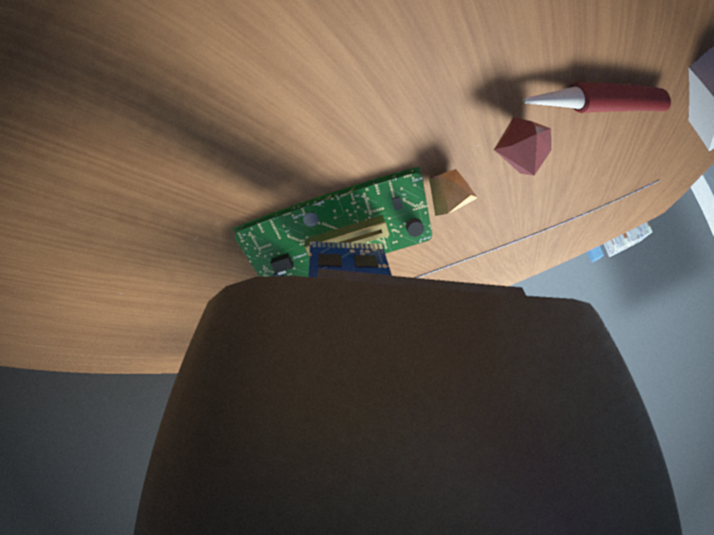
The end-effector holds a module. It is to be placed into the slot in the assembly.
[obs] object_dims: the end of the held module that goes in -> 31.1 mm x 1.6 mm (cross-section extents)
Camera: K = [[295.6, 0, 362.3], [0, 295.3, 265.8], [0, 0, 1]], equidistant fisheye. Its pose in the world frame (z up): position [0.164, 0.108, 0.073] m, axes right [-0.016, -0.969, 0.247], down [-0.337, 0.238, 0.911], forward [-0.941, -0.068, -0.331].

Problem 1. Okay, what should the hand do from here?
Turn the module 22.7 degrees counterclockwise, as seen from its back end. Then slide it straight in.
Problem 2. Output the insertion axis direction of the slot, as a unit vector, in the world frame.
[-0.53, -0.08, -0.85]
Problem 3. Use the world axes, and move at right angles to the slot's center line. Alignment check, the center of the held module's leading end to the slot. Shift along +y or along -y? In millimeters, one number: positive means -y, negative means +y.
0.3
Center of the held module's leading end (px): (346, 243)
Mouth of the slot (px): (346, 241)
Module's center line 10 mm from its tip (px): (348, 257)
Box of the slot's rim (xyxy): [311, 228, 382, 254]
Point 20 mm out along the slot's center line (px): (351, 270)
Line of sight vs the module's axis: 34.0 degrees
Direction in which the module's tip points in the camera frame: [-0.12, -0.61, 0.78]
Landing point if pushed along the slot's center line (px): (346, 241)
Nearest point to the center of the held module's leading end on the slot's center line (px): (347, 243)
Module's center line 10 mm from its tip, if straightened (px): (348, 257)
